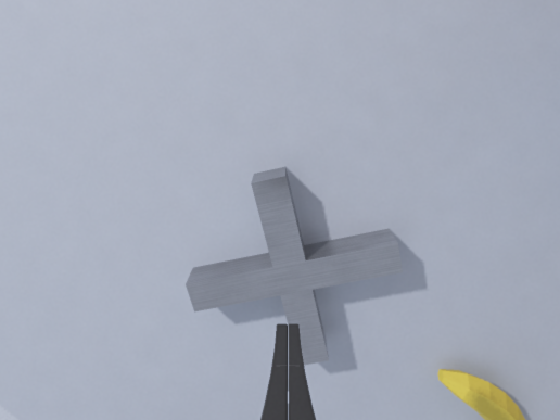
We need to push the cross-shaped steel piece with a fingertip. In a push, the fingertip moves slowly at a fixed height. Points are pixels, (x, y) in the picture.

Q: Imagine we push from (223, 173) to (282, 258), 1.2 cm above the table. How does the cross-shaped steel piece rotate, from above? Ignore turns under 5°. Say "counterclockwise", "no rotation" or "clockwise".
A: clockwise
